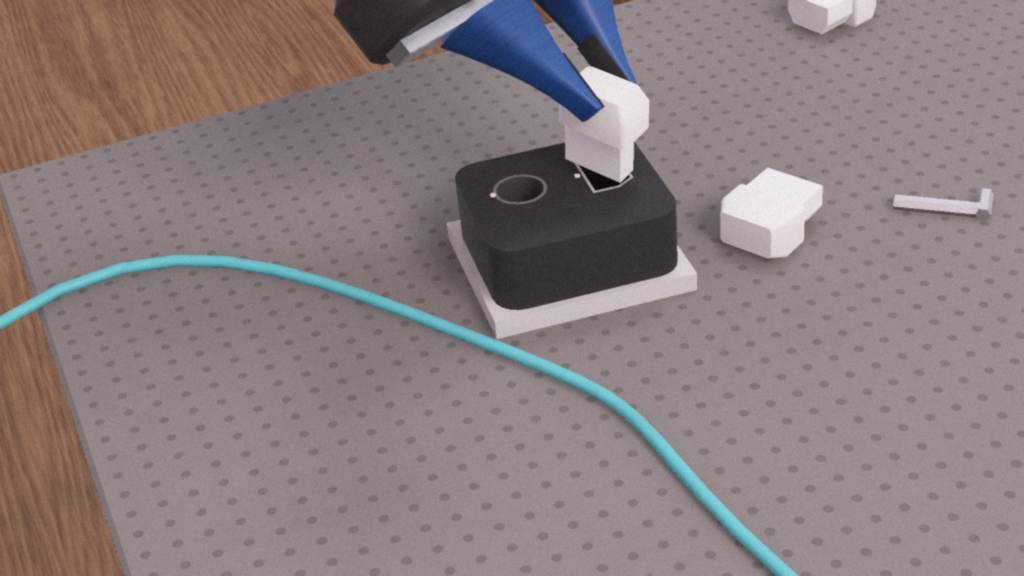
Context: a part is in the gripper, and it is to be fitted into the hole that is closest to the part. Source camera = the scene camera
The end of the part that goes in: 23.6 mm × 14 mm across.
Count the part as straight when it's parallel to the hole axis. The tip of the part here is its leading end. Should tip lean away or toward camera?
toward
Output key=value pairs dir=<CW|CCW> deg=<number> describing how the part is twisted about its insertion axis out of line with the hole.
dir=CCW deg=37.2
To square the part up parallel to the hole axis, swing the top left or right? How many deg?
2.9° left
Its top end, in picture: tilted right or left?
right
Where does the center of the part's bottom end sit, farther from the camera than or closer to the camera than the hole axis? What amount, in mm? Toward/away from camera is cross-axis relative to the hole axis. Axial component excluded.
0 mm
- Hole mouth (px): (603, 170)
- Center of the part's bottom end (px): (603, 160)
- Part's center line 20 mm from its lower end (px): (603, 117)
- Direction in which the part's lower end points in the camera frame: [0.03, 0.71, 0.70]
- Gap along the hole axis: 4 mm
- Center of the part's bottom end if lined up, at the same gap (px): (603, 160)
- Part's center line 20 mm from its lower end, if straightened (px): (600, 112)
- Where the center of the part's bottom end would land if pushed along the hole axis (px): (603, 169)
